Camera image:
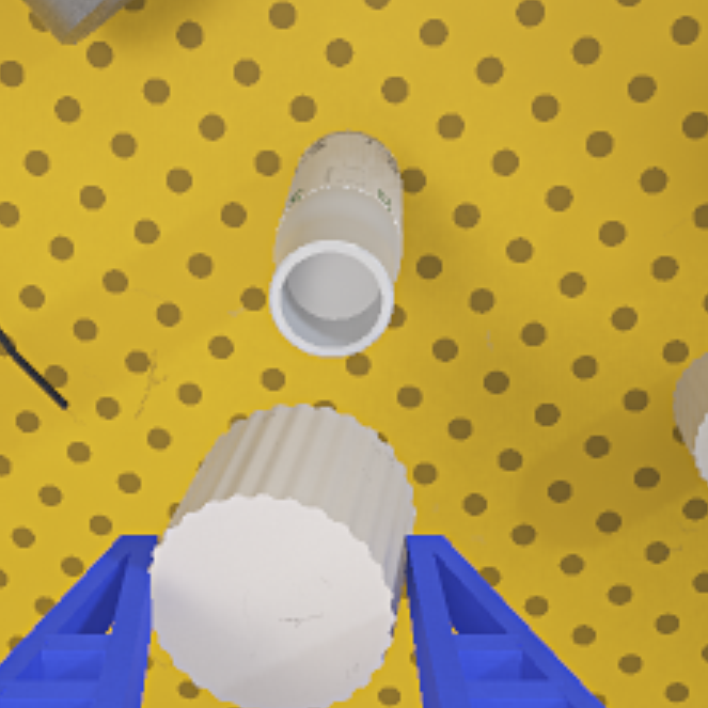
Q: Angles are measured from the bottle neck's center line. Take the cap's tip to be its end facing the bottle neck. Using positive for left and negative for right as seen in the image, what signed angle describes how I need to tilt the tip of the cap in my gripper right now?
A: 6°
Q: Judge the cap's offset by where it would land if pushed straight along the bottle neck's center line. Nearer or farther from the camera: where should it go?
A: nearer
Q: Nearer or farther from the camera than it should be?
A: farther
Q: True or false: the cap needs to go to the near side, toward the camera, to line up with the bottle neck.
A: True
